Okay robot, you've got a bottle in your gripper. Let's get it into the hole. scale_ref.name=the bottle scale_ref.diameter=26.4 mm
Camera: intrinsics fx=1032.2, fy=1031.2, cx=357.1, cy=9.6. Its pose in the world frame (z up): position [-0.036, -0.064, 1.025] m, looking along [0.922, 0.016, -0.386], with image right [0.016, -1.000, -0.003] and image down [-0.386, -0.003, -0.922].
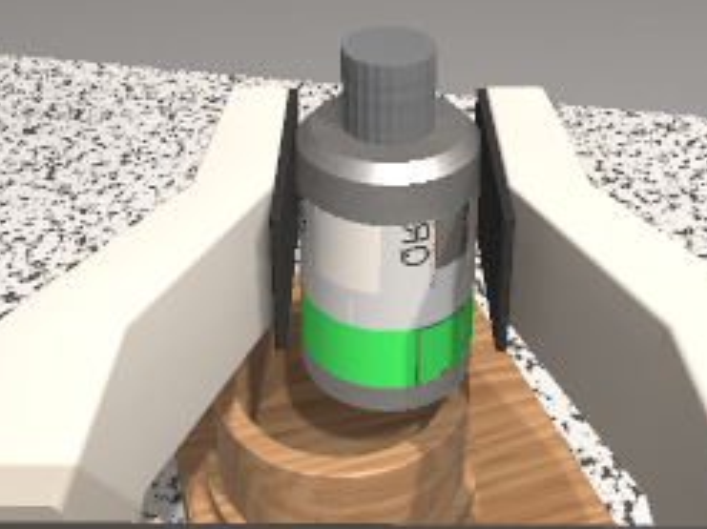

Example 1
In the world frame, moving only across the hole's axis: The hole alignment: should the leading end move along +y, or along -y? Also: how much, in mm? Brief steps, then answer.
Move right ≈ -7.0 mm, along [0.01, -1.00, 0.00]
Move farther from the camera ≈ 0.4 mm, along [1.00, 0.01, 0.00]
y: -7.0 × -1.0 + 0.4 × 0.01 = 7.0 mm
Final answer: 7.0 mm +y
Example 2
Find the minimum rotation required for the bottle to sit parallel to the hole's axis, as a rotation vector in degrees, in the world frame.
[0, 0, 0]
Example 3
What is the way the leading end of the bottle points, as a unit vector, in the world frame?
[0.00, 0.00, -1.00]
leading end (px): (386, 358)
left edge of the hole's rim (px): (235, 373)
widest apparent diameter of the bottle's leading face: 142 px
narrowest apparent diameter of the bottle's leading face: 98 px
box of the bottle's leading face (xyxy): [315, 312, 457, 411]
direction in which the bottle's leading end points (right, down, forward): [0.00, 0.92, 0.39]
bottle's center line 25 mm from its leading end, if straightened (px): (387, 225)
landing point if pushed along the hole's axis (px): (386, 375)
